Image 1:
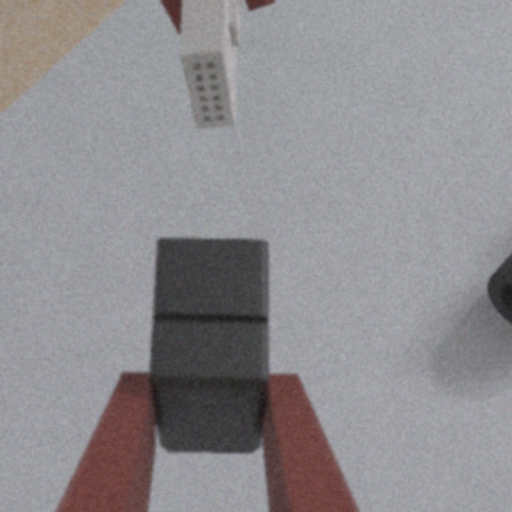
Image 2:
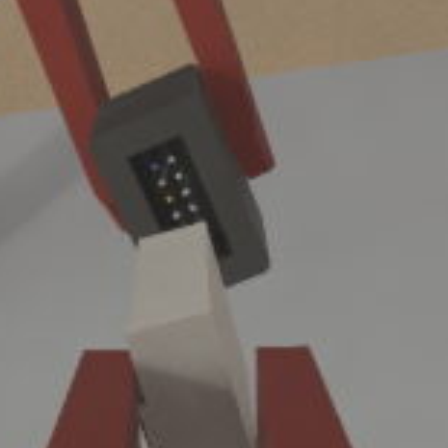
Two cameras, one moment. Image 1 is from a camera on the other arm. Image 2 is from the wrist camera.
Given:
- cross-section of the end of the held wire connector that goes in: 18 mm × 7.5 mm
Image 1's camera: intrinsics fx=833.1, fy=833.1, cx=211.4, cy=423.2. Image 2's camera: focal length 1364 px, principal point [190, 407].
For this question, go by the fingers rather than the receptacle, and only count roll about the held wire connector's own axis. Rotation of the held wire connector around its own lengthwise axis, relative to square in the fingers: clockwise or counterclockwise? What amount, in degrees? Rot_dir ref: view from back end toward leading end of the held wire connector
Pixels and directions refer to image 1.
14.6° counterclockwise

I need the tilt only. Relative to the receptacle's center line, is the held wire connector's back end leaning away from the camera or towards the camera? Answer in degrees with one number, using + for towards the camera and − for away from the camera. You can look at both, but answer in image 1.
0.0

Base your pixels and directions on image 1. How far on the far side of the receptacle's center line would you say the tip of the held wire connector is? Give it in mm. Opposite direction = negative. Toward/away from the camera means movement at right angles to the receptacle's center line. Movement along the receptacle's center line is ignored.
0

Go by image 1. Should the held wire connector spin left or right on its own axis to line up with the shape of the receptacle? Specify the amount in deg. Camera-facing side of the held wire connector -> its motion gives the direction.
7.7° right

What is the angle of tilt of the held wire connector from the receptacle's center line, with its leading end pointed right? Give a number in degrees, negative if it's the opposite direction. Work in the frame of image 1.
0.0
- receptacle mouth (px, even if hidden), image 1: [212, 287]
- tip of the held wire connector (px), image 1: [208, 93]
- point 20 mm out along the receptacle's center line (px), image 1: [215, 187]
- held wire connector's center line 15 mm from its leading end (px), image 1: [210, 31]
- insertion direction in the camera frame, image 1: [-0.02, 0.92, -0.39]
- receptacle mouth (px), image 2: [181, 206]
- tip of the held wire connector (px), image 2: [194, 304]
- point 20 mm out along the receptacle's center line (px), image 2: [181, 252]
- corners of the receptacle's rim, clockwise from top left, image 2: [126, 157], [180, 134], [233, 254], [181, 276]
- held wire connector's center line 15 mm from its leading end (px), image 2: [195, 357]
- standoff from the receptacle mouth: 41 mm
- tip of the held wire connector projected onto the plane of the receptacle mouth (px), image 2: [191, 201]
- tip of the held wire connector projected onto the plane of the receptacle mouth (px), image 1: [202, 287]
